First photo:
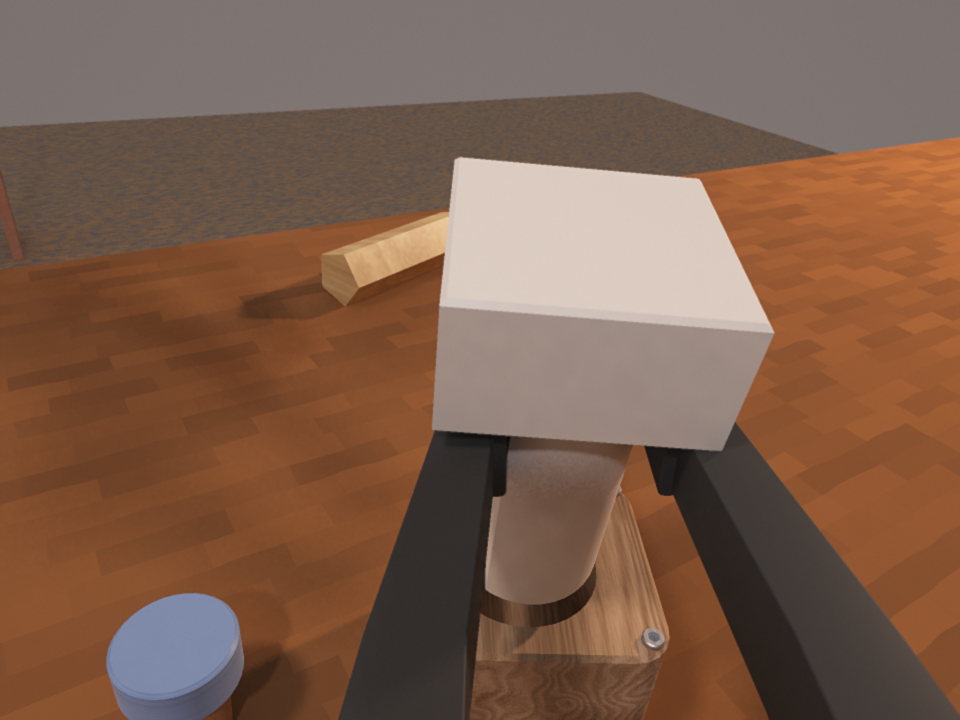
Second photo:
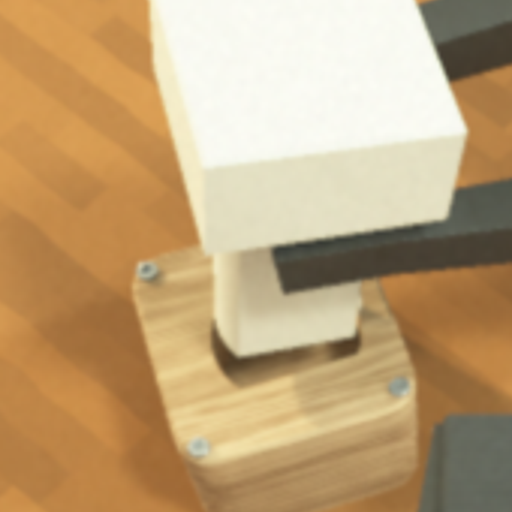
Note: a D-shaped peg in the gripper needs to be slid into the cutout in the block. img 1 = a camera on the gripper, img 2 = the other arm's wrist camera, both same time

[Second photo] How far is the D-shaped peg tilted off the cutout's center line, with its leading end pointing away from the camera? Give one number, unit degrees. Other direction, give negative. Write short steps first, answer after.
Leading end at (287, 312)
50 mm back along its center line: (295, 187)
If it were straight, that would be at (263, 196)
The difference has a component of 4.2 px farther from the camera
At about 3.64 px/mm, that's 4.2 / 3.64 = 1.2 mm
Its upper end leans asin(1.2 / 50) = 1° that way, so its leading end points closer to the camera
Final answer: -1
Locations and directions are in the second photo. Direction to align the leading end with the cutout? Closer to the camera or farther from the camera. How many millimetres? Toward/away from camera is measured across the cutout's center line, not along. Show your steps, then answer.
The second photo: leading end at (287, 312), cutout at (286, 333)
The first photo: leading end at (525, 541), cutout at (521, 564)
Let g be the gap along the axis, d the offset away from the second photo's camera, and s the offset to the right in the second photo
s ≈ 1.2 mm
In the second photo it looks 5.2 mm out along the axis: 0.51 g + 0.86 d = 5.2
In the first photo it looks 5.9 mm out along the axis: 0.68 g + 0.06 d - 0.73 s = 5.9
Solving: g = 10.0 mm, d = 0.1 mm
Final answer: Closer, 0.1 mm
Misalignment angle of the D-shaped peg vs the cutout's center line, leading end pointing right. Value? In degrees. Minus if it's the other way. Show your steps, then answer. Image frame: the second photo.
Leading end at (287, 312)
50 mm back along its center line: (295, 187)
If it were straight, that would be at (263, 196)
The difference has a component of 33.0 px right
At about 4.48 px/mm, that's 33.0 / 4.48 = 7.4 mm
Its upper end leans asin(7.4 / 50) = 9° that way, so its leading end points left
Final answer: -9
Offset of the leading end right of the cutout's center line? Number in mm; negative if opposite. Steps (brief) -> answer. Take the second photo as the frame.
Leading end at (287, 312), cutout at (286, 333)
Gap along the axis ≈ 9.9 mm
Pushed straight in, it lands at (290, 332)
Its miss has a component of 4.6 px right
Scale that way ≈ 3.77 px/mm
Offset = 4.6 / 3.77 = 1.2 mm
Final answer: +1.2
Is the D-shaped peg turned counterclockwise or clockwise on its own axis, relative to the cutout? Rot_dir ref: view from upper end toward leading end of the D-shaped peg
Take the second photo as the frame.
Clockwise
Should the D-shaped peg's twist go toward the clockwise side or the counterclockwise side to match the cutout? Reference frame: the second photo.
counterclockwise
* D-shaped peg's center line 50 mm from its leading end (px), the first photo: (555, 402)
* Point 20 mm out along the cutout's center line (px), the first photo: (529, 509)
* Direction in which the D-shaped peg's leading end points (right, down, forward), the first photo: [-0.09, 0.76, 0.64]
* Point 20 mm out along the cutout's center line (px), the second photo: (278, 293)
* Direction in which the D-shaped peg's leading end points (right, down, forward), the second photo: [-0.16, 0.47, 0.87]
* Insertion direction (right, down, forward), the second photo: [-0.02, 0.43, 0.90]
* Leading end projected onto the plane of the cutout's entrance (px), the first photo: (521, 567)
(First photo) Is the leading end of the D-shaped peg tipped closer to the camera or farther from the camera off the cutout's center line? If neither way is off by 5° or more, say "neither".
Farther
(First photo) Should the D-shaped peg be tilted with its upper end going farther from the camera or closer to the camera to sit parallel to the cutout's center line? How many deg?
Farther, 8°
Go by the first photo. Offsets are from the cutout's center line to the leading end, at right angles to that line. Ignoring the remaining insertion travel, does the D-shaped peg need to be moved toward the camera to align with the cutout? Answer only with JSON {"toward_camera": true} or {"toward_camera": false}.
{"toward_camera": false}
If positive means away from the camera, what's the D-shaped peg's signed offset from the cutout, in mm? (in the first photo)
-1.2 mm
